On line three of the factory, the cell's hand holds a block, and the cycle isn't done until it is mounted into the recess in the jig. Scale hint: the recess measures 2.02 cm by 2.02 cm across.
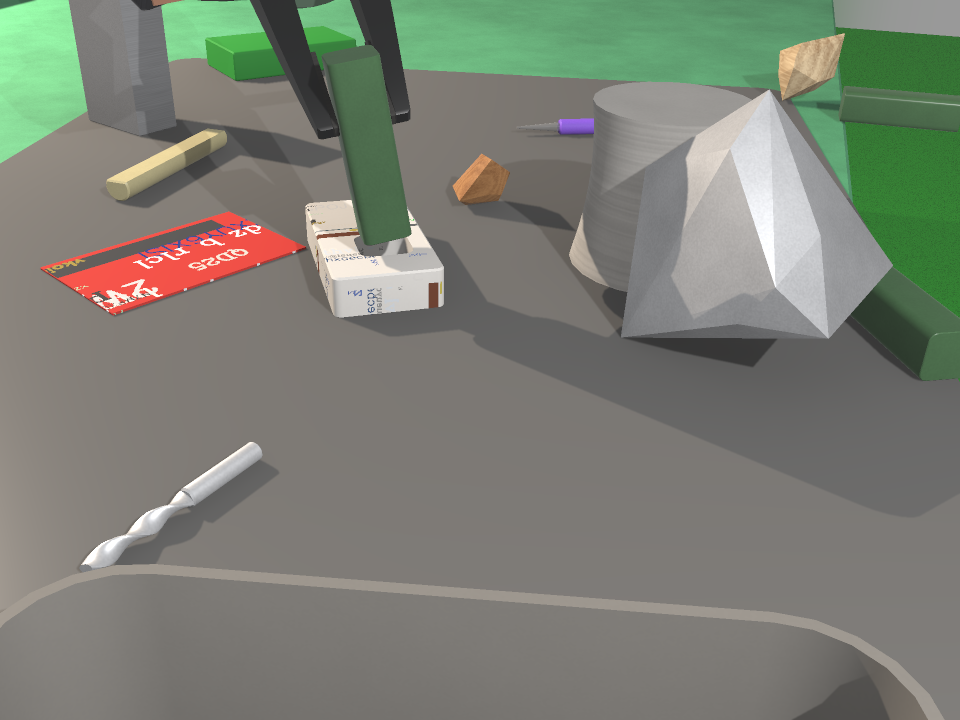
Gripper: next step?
Tilt the block's tail end 8.9° right, pivoting on its bottom. Move the block 5.2 mm away from the camera. Then guide it straight in.
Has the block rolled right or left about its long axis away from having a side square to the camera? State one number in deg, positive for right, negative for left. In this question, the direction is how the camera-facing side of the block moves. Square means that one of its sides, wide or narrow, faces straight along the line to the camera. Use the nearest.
7.0
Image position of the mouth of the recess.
(383, 244)
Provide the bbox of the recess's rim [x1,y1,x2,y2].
[352, 232, 415, 257]
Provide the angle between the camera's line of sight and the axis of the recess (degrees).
66.9°
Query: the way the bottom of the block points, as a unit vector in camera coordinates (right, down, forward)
[0.13, 0.84, 0.52]
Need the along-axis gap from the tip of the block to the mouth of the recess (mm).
7.0 mm
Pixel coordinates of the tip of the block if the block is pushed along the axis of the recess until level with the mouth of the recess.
(385, 250)
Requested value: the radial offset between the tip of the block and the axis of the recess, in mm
5.3 mm
